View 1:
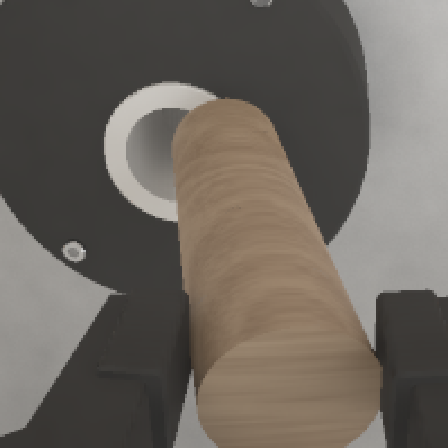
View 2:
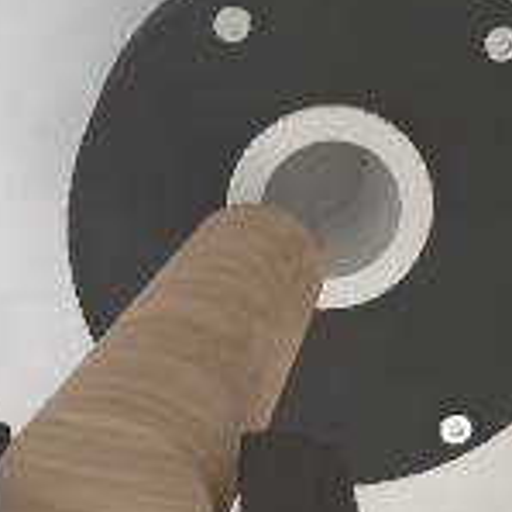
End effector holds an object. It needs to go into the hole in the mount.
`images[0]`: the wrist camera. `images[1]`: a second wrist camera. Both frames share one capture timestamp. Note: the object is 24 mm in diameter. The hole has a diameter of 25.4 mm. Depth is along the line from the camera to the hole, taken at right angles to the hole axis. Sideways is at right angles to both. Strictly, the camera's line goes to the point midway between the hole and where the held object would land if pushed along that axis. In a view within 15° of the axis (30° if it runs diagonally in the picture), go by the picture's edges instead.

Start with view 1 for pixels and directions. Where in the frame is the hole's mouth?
(175, 156)

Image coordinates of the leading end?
(225, 148)

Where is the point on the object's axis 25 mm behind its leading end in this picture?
(237, 195)

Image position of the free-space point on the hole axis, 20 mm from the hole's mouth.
(156, 189)

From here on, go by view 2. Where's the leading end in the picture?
(253, 271)

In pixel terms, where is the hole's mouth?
(331, 210)

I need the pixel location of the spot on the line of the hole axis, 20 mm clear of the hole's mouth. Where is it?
(346, 241)

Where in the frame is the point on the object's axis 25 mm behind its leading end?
(224, 319)

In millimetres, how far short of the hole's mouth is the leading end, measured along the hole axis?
12 mm

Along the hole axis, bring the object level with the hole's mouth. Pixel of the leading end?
(249, 251)

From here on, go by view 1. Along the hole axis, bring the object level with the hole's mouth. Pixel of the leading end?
(232, 129)

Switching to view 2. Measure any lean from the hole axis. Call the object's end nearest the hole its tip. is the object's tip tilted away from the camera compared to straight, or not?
yes

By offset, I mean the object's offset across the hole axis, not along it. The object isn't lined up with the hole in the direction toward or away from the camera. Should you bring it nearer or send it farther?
Nearer

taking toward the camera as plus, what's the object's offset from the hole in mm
-2 mm

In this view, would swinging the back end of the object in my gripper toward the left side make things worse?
Yes

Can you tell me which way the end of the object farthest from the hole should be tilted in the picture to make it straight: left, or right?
Right

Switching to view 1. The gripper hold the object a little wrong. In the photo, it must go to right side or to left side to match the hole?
Left side

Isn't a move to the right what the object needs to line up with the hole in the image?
No

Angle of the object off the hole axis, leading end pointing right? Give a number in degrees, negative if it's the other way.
-12.6
